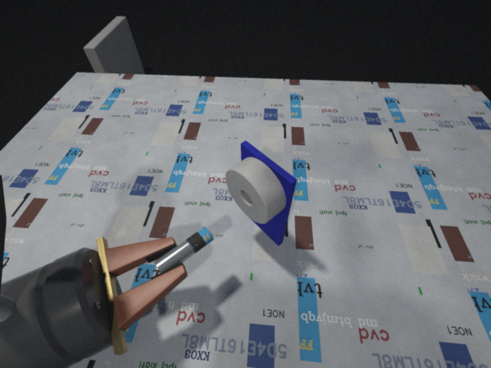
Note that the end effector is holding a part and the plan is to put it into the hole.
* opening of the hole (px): (246, 198)
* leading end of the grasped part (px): (209, 233)
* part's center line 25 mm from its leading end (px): (185, 250)
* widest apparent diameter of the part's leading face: 16 px
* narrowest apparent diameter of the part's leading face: 3 px
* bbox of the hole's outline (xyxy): [240, 190, 251, 205]
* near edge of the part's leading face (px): (210, 232)
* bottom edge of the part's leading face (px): (213, 239)
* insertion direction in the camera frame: [0.76, -0.52, 0.40]
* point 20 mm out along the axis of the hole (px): (228, 210)
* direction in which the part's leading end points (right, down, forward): [0.76, -0.51, 0.40]
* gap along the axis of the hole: 42.3 mm
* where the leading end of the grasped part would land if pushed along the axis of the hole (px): (245, 206)

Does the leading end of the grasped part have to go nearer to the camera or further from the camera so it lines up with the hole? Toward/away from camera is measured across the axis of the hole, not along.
nearer

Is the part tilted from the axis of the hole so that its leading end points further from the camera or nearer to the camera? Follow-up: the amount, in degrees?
0 deg

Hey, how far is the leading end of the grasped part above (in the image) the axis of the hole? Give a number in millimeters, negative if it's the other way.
-5.9

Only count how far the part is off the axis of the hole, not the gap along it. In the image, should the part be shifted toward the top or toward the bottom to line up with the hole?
Toward the top

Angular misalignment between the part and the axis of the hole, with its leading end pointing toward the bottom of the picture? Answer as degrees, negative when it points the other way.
+1
